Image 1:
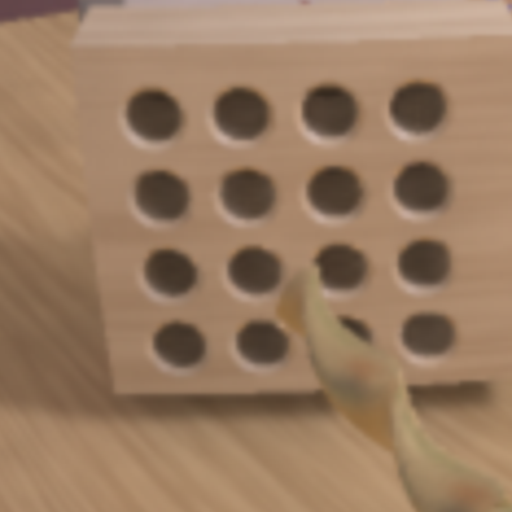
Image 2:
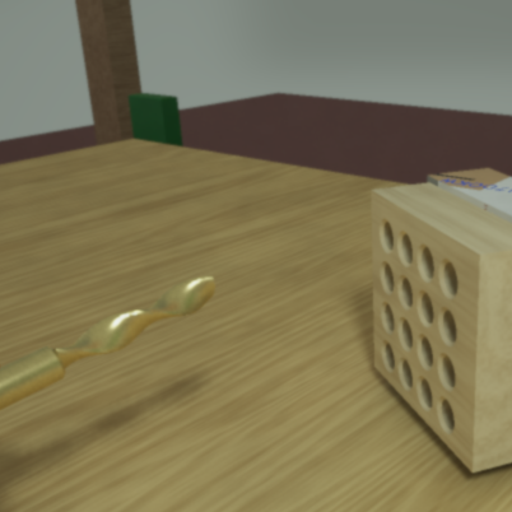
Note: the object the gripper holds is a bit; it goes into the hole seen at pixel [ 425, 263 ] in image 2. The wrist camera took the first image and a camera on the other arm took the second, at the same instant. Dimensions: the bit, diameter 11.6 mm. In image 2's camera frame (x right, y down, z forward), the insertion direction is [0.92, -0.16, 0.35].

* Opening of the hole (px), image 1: (329, 114)
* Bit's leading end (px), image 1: (297, 292)
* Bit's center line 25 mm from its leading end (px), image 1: (367, 385)
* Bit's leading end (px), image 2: (210, 286)
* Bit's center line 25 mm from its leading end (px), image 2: (149, 316)
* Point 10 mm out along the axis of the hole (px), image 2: (401, 267)
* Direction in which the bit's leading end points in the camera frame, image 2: [0.70, -0.41, 0.58]
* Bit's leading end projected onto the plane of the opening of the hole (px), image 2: (417, 254)
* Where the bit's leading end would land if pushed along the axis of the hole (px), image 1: (295, 109)

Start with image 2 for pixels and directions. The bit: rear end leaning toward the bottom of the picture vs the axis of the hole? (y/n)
Yes

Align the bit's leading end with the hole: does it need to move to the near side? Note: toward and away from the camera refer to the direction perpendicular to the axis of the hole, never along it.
Yes

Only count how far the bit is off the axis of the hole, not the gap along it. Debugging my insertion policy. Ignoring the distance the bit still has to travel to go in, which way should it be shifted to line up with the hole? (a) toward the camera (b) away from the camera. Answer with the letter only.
a

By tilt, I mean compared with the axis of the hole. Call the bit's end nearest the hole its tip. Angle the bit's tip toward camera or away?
toward

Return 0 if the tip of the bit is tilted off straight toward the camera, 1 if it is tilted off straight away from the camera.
1

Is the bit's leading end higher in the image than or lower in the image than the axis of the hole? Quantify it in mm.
3.8 mm higher

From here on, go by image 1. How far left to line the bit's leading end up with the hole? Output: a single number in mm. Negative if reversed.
-7.4

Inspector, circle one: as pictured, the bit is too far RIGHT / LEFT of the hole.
Left

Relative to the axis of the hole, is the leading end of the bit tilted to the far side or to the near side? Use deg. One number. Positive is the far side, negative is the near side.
-8.4

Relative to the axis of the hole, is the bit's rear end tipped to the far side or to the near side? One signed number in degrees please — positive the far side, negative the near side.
8.4
